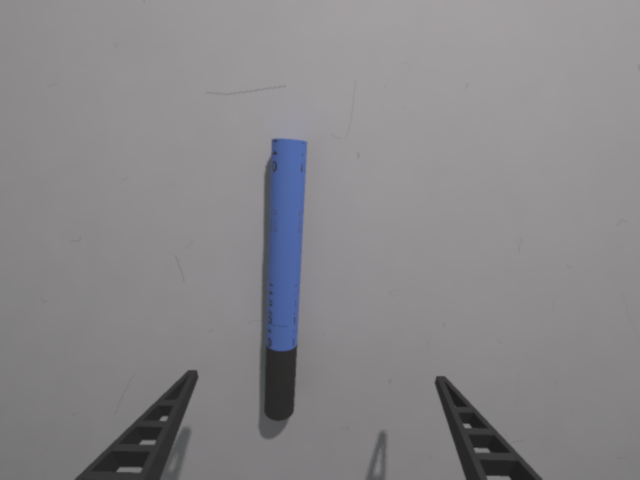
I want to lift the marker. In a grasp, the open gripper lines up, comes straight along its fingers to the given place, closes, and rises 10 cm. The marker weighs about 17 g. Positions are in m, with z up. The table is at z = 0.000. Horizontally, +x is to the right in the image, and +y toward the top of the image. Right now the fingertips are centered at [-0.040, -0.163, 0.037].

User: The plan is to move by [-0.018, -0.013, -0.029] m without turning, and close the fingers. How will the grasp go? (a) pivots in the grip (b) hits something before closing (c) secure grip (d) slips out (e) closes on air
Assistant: c
